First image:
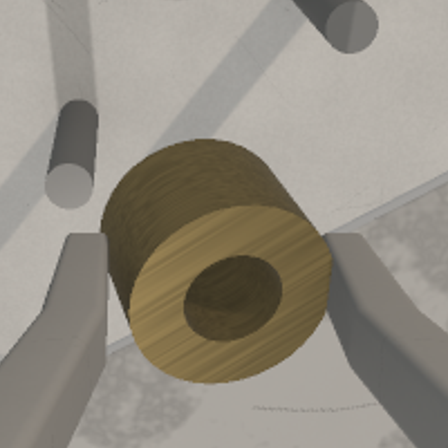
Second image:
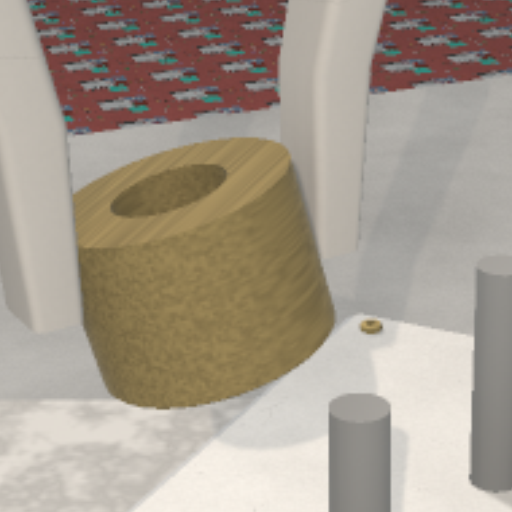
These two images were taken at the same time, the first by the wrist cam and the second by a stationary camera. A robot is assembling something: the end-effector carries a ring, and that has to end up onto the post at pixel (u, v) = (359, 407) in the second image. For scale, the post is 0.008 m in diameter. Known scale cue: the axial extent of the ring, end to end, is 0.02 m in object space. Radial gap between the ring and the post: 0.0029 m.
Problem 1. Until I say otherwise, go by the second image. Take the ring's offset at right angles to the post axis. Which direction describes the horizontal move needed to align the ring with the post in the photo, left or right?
Right

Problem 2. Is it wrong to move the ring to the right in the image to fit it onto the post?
No

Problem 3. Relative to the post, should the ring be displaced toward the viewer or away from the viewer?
Away from the viewer

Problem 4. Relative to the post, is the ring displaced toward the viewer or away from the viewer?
Toward the viewer

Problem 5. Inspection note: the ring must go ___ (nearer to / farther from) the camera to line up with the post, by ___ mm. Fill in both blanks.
Farther from, 9 mm

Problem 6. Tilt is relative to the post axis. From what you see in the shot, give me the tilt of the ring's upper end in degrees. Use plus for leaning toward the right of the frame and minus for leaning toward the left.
-14°

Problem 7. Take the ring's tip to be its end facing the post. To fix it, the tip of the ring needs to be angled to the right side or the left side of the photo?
It needs to be angled to the left side.
